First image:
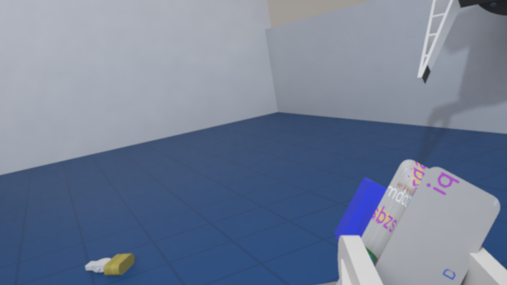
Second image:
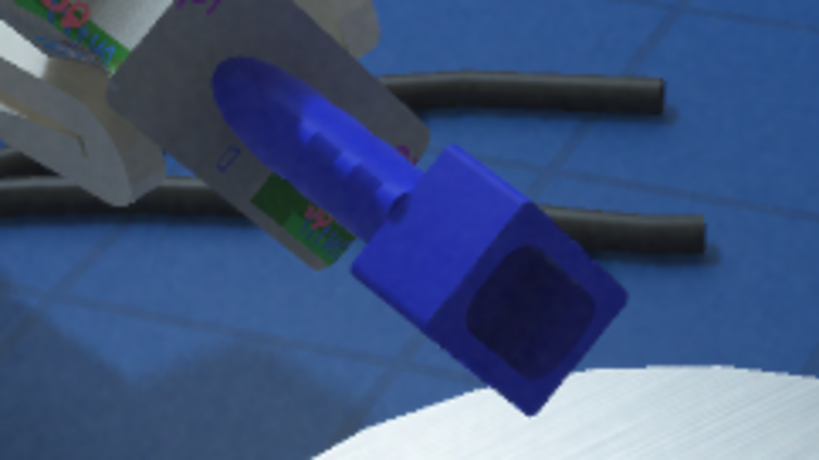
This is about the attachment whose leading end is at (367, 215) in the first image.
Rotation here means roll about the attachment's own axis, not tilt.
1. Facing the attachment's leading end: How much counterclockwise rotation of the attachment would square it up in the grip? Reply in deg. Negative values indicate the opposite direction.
-28.2
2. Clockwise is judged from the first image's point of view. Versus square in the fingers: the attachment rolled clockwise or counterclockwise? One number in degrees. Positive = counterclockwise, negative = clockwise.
-28.2
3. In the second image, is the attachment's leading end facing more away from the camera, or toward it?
toward
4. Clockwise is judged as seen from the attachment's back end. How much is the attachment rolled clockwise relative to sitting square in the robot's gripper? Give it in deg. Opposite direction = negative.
28.2
